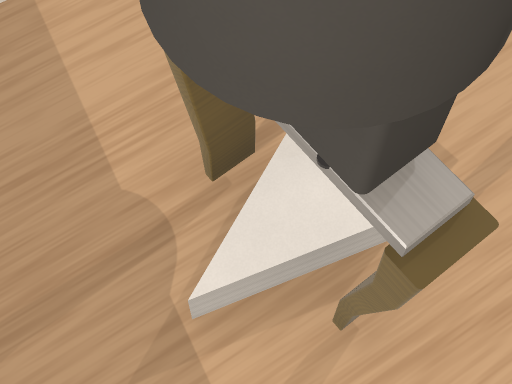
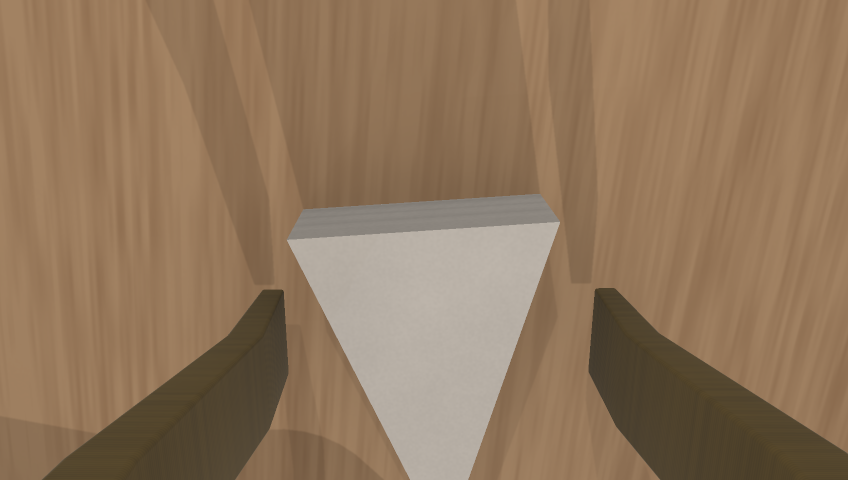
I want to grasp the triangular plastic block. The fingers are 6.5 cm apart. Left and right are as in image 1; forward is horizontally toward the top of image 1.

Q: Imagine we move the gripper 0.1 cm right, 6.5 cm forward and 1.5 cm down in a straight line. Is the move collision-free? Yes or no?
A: No
